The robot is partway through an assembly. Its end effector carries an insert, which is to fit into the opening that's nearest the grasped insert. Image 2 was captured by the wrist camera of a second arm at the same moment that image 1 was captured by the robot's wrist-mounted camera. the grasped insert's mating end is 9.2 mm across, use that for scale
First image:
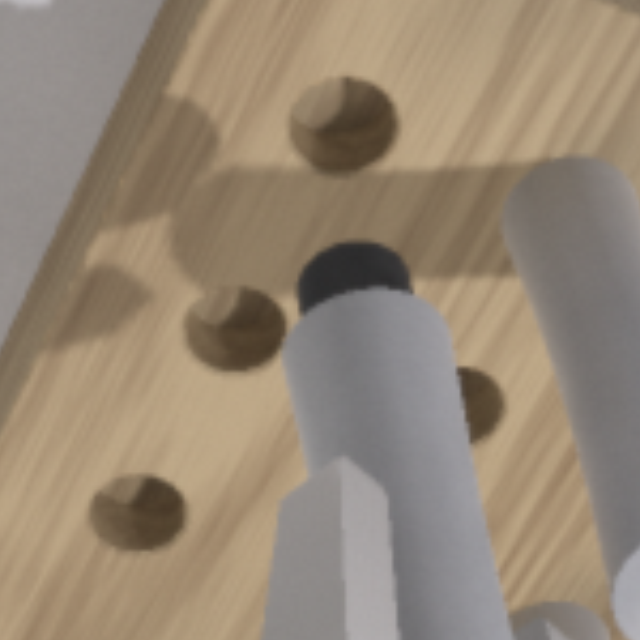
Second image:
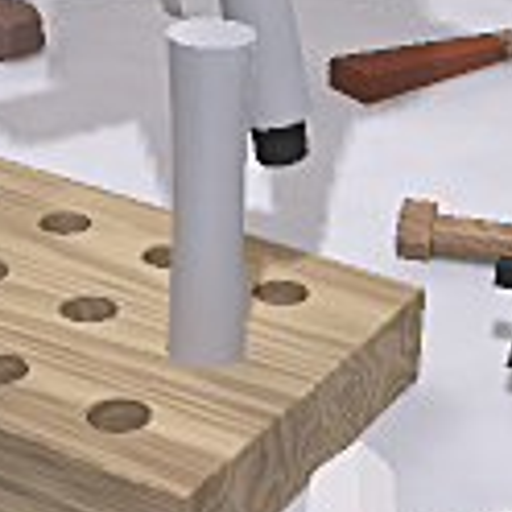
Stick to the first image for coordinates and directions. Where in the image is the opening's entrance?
(343, 127)
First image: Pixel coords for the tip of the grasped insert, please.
(352, 281)
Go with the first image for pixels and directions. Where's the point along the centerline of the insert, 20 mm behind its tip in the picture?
(389, 463)
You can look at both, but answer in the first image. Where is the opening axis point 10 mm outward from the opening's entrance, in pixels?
(352, 179)
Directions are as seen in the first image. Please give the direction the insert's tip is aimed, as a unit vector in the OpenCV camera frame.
[-0.15, -0.66, 0.74]
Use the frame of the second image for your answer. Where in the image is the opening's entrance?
(281, 291)
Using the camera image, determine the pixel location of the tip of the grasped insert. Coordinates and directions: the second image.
(282, 155)
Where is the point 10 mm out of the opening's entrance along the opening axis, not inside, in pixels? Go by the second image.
(283, 241)
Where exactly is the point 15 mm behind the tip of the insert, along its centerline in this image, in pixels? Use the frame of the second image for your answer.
(268, 74)
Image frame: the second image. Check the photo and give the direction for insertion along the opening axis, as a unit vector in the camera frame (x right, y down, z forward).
[-0.07, 0.88, 0.47]
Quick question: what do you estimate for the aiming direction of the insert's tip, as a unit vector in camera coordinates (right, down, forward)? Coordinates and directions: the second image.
[0.12, 0.85, 0.51]
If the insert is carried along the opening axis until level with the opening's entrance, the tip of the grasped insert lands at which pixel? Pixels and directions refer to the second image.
(277, 287)
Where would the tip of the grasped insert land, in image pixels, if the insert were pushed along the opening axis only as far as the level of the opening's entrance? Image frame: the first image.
(328, 136)
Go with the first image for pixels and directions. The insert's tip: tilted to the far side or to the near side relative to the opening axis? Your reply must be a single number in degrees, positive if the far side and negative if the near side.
-11.2
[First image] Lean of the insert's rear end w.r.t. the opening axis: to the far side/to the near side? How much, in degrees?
11.2° to the far side
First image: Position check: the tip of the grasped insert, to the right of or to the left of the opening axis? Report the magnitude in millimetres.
1.4 mm left
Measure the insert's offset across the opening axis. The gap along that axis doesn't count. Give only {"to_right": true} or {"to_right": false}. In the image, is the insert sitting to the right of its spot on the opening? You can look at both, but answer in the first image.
{"to_right": false}
